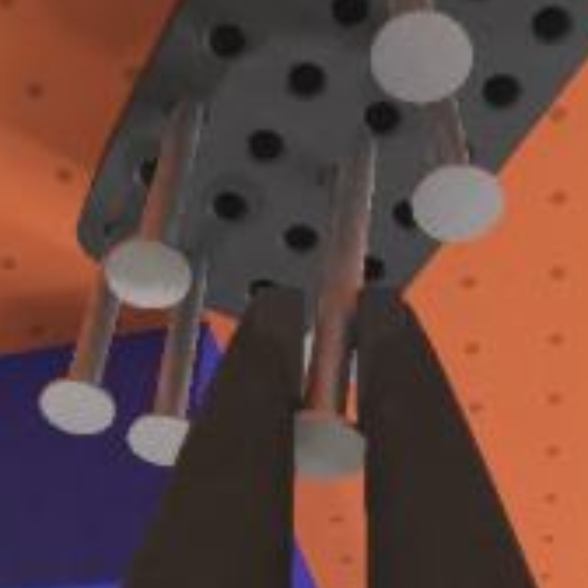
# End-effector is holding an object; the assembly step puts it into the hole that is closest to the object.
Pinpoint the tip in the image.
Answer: [363, 121]
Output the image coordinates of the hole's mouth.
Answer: [381, 119]
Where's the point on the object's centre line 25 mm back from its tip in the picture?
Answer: [352, 207]
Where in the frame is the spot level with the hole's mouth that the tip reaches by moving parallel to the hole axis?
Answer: [363, 108]
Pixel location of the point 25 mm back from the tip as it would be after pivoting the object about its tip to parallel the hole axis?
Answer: [368, 200]
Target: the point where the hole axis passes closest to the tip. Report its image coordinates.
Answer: [382, 132]
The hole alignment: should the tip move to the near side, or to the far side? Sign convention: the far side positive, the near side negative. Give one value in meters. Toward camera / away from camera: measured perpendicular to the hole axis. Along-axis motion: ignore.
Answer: +0.0026
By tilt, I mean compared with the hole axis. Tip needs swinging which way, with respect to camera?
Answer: Away from the camera.
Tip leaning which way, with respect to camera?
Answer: Toward the camera.
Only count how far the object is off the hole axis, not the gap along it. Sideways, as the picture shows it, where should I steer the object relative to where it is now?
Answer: Further right
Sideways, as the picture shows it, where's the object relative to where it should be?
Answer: Too far left
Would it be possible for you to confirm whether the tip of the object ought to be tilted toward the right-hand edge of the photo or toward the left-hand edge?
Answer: It ought to be tilted toward the left-hand edge.
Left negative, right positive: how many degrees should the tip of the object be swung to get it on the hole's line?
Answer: -6°
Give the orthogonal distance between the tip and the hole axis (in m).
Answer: 0.0040
